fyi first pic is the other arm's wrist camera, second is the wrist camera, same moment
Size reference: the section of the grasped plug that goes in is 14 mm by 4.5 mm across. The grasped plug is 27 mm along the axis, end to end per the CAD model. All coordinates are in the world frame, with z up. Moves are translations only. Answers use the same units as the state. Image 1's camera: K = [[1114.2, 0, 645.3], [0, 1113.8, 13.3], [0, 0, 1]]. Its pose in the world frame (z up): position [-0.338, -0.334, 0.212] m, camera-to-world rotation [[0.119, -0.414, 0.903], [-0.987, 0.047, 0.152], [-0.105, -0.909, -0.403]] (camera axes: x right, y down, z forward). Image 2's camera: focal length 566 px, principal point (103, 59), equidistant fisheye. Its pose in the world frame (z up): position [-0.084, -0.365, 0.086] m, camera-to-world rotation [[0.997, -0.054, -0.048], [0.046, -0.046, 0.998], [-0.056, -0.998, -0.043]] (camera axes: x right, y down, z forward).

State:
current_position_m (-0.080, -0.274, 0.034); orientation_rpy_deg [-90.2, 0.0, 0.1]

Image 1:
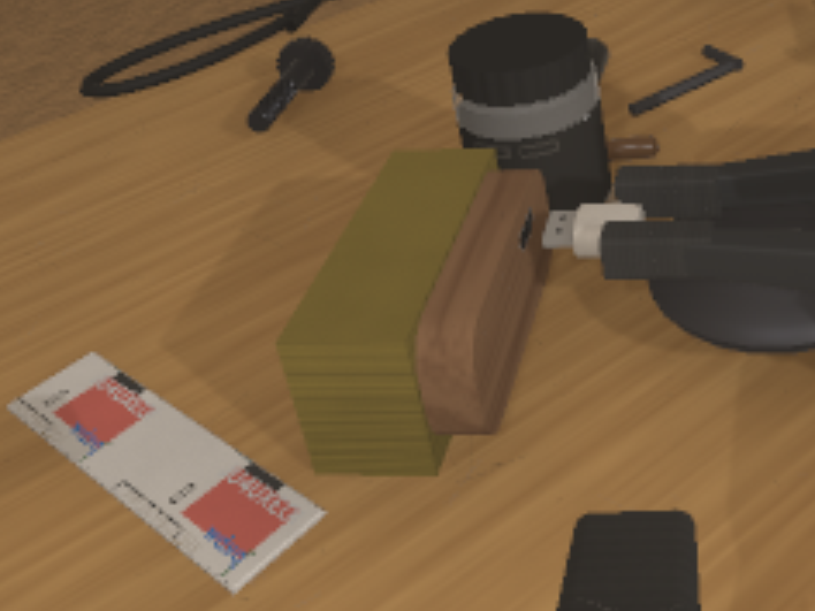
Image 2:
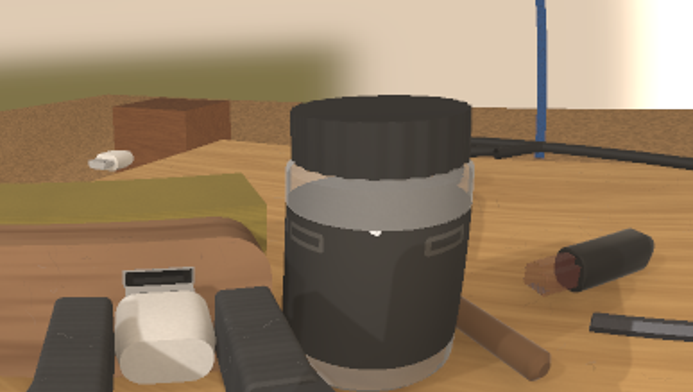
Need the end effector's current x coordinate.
-0.080 m
